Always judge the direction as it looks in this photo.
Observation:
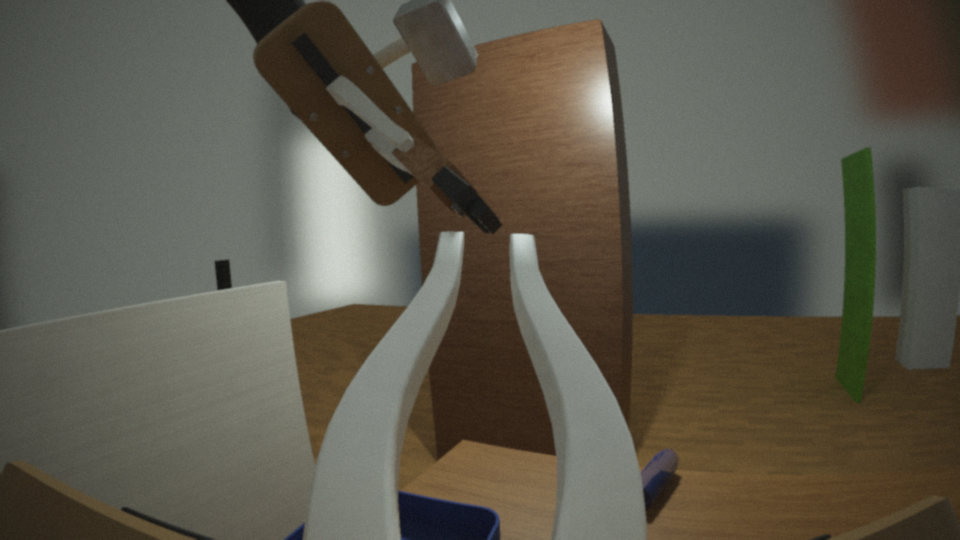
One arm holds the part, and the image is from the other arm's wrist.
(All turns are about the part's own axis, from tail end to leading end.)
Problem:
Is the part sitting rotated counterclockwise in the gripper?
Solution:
Yes
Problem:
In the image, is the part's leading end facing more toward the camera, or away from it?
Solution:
Toward
